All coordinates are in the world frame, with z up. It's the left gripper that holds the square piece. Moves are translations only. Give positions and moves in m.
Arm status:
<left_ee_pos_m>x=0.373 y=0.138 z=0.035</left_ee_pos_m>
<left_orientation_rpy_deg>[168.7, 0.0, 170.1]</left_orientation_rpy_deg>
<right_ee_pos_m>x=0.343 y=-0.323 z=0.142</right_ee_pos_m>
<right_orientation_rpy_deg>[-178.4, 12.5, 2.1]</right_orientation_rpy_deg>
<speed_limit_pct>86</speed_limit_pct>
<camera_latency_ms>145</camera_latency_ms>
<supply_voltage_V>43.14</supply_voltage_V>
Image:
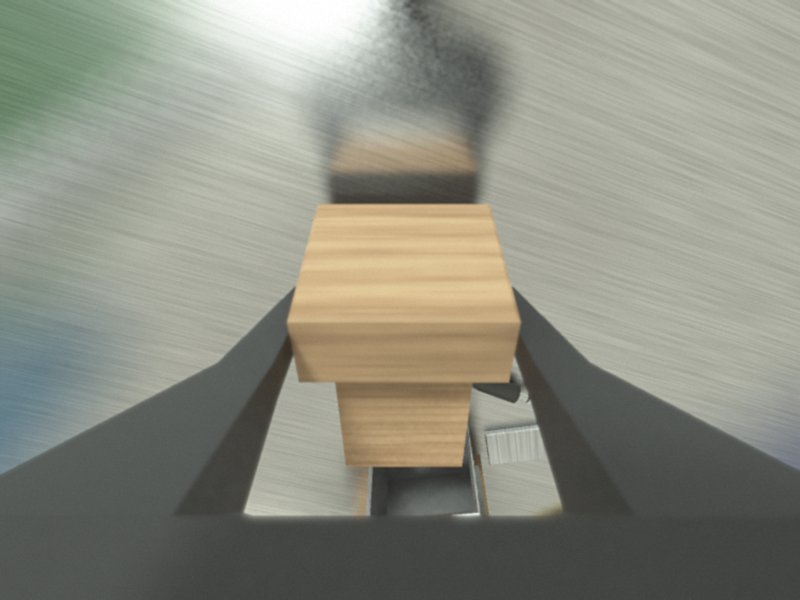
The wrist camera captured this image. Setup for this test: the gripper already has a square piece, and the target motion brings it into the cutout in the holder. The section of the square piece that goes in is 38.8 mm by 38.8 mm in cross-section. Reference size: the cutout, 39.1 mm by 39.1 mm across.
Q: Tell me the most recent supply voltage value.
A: 43.14 V
